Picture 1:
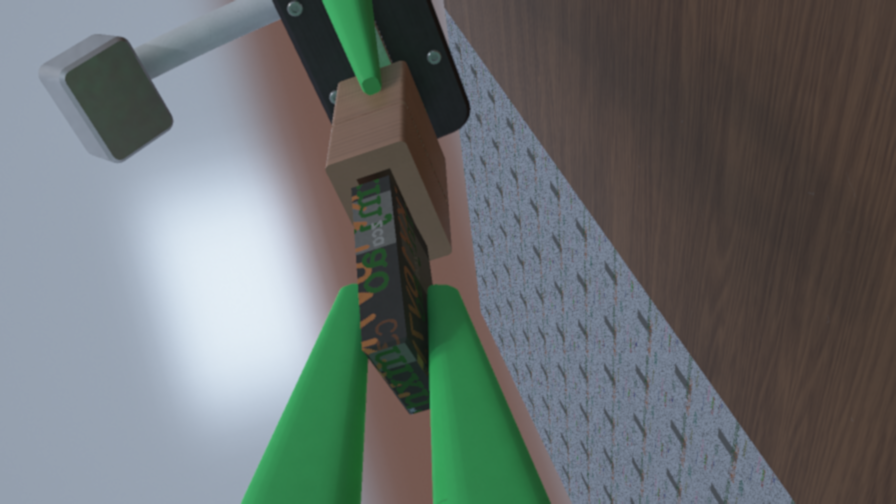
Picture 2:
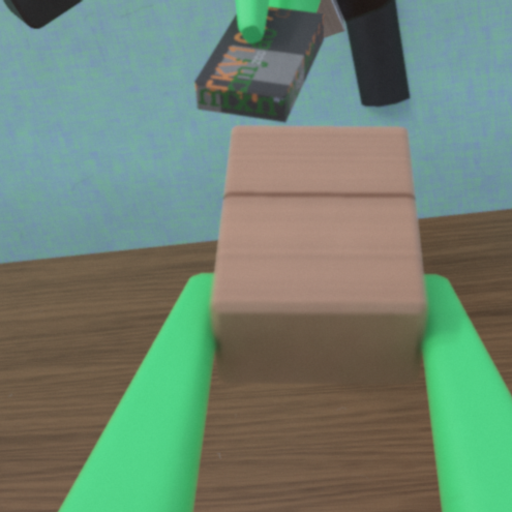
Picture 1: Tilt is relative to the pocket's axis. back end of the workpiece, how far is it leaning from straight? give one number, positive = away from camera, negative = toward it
+12°
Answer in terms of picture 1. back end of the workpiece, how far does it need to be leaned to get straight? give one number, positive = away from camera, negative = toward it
-12°
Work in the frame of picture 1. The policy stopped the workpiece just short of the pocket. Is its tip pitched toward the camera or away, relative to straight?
Its tip is pitched toward the camera.
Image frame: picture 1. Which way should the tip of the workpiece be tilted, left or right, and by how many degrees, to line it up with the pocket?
Right, 5 degrees
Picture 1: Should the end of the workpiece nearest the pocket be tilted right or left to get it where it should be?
right
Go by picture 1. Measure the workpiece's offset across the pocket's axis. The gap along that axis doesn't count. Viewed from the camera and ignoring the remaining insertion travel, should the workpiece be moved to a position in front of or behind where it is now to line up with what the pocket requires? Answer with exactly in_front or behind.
behind
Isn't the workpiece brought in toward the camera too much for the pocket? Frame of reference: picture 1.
Yes
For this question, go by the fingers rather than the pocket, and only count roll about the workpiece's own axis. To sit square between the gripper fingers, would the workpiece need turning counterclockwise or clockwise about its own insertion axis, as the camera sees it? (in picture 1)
Clockwise
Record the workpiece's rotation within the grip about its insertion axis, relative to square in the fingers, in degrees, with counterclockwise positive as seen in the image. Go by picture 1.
+21°
